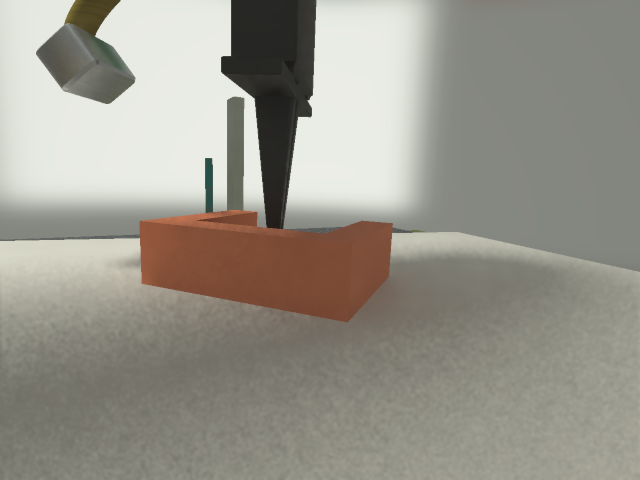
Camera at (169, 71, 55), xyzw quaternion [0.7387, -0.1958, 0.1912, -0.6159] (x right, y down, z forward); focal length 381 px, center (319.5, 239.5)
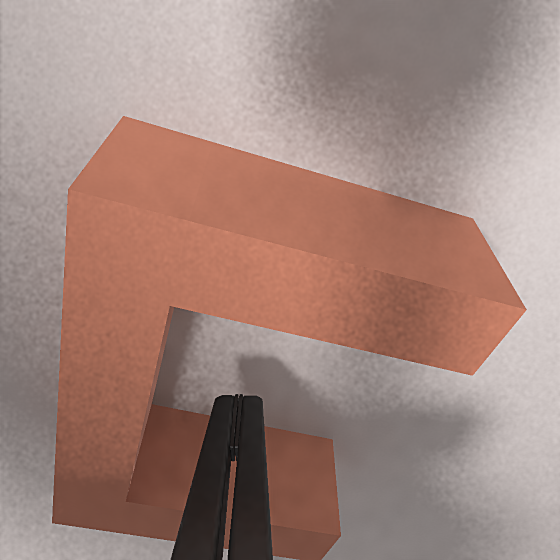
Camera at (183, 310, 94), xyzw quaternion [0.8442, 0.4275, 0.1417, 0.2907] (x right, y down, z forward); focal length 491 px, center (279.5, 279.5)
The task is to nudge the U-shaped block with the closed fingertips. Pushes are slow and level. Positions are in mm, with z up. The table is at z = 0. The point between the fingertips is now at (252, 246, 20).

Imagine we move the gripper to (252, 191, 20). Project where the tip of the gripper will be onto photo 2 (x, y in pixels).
(83, 475)

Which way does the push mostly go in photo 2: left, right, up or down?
left

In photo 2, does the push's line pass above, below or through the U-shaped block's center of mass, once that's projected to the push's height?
Below it

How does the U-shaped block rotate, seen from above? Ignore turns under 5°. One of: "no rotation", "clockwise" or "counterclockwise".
clockwise
